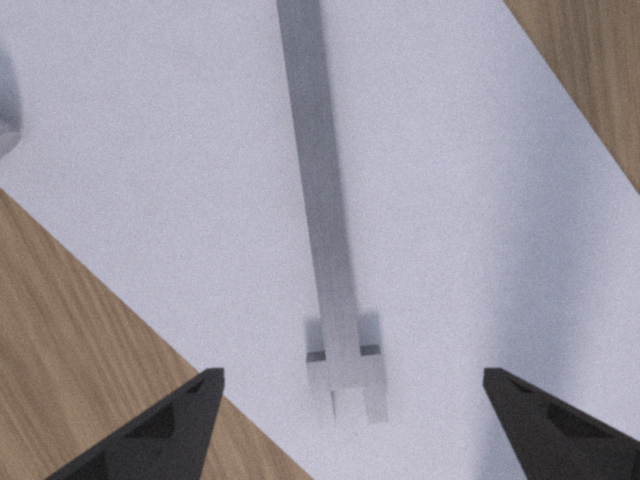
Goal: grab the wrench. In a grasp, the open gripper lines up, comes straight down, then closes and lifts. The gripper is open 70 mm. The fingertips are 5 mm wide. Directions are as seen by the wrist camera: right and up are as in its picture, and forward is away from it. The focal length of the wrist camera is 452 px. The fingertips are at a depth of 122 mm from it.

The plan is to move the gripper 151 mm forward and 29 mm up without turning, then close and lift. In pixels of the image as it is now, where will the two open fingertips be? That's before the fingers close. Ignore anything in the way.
(276, 253) and (392, 253)

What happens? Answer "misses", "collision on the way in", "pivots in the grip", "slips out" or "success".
success

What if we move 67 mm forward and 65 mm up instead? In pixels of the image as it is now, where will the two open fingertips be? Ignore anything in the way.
(258, 172) and (425, 172)

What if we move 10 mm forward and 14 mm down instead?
(231, 412) and (470, 412)

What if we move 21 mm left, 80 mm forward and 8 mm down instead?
(216, 340) and (372, 339)

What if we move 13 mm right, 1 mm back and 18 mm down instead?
(272, 445) and (532, 445)

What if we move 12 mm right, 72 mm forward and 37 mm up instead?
(287, 238) and (449, 239)
